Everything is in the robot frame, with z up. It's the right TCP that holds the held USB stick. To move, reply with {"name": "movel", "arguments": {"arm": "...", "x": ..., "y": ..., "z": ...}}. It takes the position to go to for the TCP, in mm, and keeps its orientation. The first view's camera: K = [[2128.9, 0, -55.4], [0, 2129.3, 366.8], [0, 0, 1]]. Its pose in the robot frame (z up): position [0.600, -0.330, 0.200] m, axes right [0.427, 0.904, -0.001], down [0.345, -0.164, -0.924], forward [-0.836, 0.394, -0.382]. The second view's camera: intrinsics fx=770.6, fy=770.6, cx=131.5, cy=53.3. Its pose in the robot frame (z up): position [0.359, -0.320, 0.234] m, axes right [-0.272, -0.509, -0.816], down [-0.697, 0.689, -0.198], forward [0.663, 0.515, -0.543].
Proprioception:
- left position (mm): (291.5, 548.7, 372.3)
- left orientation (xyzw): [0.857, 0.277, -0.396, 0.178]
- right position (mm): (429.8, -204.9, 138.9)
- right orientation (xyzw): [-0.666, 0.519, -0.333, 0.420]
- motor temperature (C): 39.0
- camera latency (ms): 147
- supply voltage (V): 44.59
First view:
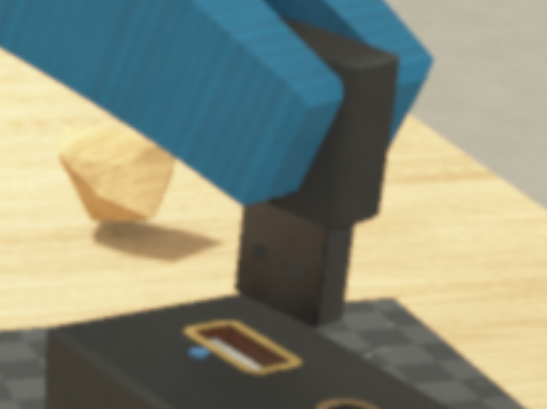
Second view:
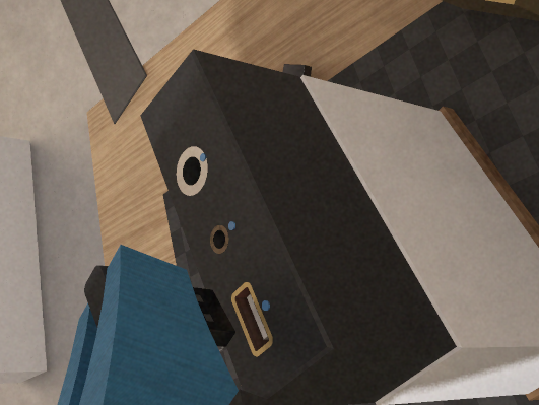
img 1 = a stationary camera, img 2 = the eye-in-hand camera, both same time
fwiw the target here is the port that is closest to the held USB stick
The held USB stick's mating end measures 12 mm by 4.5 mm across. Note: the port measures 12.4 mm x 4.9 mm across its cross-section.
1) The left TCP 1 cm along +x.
{"name": "movel", "arguments": {"arm": "left", "x": 301.5, "y": 548.7, "z": 372.3}}
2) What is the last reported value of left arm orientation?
[0.857, 0.277, -0.396, 0.178]
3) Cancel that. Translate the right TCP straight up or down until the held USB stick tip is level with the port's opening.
{"name": "movel", "arguments": {"arm": "right", "x": 429.8, "y": -204.9, "z": 134.0}}
